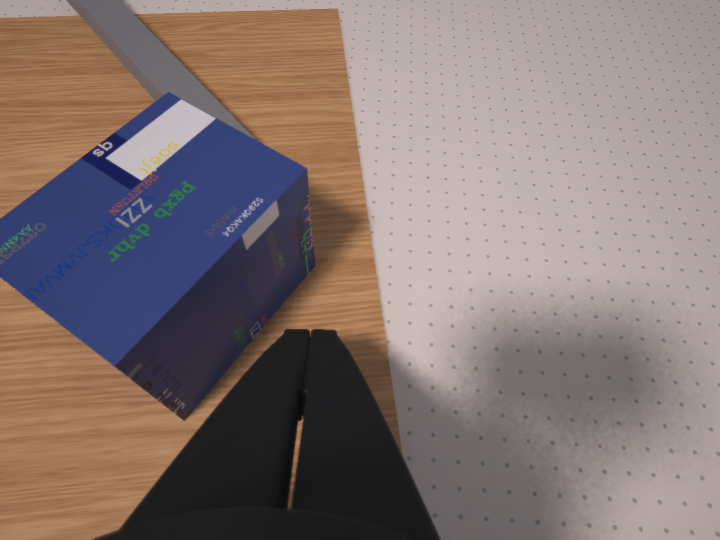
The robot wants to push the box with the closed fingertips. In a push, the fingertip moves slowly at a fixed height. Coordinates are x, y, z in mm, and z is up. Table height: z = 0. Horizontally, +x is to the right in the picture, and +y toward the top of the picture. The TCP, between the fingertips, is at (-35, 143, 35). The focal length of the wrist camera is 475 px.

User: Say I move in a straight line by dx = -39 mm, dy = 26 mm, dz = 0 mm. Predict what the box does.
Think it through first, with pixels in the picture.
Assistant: The push goes from (310, 342) to (201, 269).
In the picture, it goes mostly left.
The center of mass is at (176, 258). Projected to the push's height, it's at (172, 252).
The push's line passes through the center of mass.
Pushing left, through the center of mass, slides it with almost no turn.
Answer: It slides along with almost no turn.

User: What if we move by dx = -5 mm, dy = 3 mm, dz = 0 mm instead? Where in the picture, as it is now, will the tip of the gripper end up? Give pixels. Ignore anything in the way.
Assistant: (294, 334)

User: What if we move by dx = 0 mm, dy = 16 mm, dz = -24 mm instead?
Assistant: (316, 325)

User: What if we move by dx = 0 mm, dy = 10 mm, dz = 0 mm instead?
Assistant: (312, 314)

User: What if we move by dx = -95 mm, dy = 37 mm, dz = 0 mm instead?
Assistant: (45, 240)

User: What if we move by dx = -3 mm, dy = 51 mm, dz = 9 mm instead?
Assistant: (307, 198)

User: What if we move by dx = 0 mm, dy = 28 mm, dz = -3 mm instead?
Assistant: (315, 271)

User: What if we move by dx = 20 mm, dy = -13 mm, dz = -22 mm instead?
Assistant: (369, 403)
